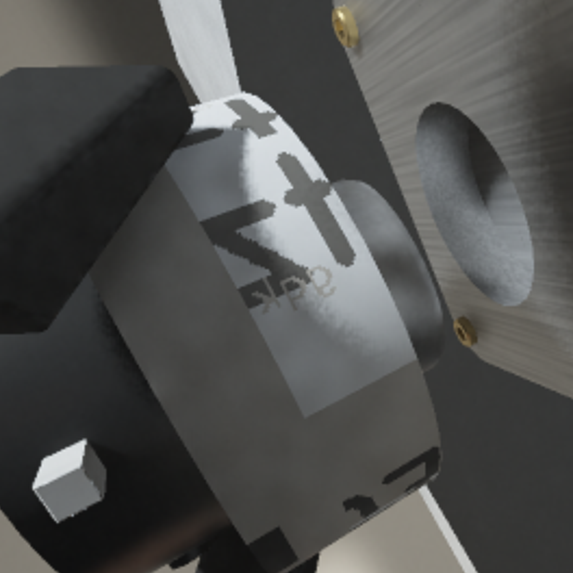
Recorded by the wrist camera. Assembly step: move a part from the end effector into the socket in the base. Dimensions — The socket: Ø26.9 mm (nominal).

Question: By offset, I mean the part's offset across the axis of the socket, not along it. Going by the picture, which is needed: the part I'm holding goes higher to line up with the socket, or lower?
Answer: higher
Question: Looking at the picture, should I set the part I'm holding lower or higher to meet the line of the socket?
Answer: higher
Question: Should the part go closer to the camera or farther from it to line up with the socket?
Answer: Closer
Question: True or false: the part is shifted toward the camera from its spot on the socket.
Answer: False
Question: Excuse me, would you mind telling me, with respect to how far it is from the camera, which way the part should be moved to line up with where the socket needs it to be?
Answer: Nearer the camera
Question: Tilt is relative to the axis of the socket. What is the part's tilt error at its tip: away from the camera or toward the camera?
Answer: The tip is off by 2° away from the camera.
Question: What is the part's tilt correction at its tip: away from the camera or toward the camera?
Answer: The tip needs 2° toward the camera.
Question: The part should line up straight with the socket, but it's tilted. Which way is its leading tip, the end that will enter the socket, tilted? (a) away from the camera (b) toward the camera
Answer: a
